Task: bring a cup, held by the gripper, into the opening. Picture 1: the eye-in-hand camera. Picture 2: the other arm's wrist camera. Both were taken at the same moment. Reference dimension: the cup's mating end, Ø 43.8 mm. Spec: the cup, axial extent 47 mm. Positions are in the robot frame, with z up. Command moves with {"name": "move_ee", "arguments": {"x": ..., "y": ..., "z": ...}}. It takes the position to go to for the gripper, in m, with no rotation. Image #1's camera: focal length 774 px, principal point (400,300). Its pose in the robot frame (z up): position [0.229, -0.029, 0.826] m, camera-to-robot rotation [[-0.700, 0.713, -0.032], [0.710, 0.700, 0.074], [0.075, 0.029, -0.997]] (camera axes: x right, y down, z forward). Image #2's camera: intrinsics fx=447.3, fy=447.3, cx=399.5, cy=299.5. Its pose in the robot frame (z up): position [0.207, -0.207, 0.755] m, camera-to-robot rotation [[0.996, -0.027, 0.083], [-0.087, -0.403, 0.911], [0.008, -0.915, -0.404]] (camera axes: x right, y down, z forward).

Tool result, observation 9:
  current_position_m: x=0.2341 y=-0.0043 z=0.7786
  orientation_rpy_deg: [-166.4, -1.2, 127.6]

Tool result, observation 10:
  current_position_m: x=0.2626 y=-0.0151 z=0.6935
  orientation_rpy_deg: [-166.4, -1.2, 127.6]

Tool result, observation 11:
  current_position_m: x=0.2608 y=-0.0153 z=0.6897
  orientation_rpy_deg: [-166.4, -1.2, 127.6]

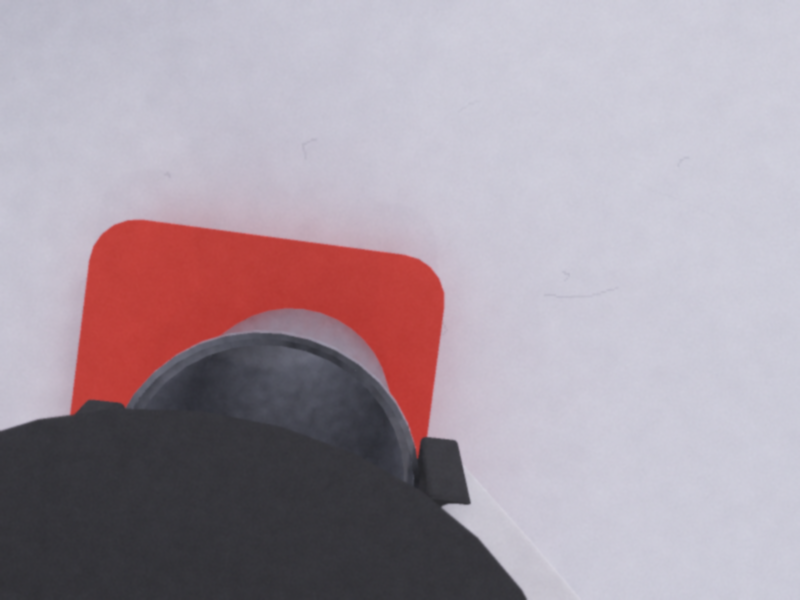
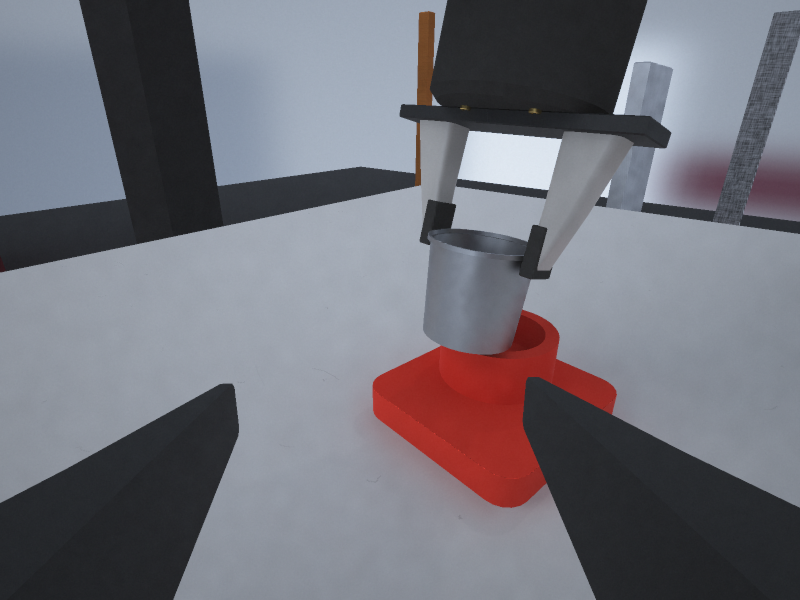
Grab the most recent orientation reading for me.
[-166.4, -1.2, 127.6]
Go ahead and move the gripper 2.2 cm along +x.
{"name": "move_ee", "arguments": {"x": 0.2828, "y": -0.0153, "z": 0.6897}}
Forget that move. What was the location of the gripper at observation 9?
x=0.2341 y=-0.0043 z=0.7786
